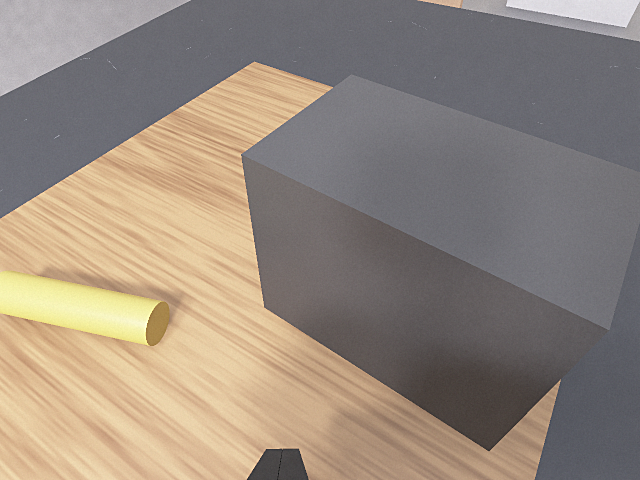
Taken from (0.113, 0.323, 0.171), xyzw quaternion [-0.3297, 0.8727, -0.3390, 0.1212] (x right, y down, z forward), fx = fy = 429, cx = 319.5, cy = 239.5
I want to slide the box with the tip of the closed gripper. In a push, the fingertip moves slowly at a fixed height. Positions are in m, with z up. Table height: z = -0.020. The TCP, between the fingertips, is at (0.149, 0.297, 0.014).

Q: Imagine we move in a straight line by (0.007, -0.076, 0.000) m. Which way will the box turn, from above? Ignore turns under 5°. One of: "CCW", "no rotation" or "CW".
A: no rotation
